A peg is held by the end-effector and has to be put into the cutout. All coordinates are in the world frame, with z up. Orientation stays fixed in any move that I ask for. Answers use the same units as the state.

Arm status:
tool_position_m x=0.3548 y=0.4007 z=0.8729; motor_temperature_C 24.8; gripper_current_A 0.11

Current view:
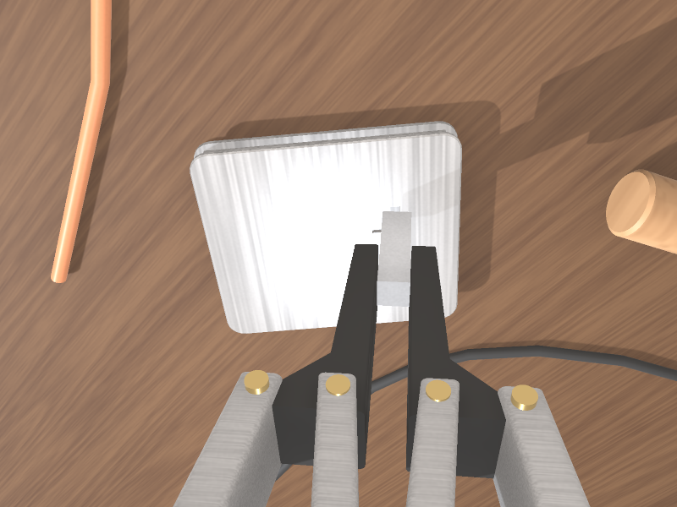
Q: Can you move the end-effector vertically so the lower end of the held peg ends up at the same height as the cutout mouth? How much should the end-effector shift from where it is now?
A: x=0.0000 y=0.0000 z=-0.0046
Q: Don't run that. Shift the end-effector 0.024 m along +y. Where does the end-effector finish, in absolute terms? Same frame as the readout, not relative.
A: x=0.3548 y=0.4247 z=0.8729
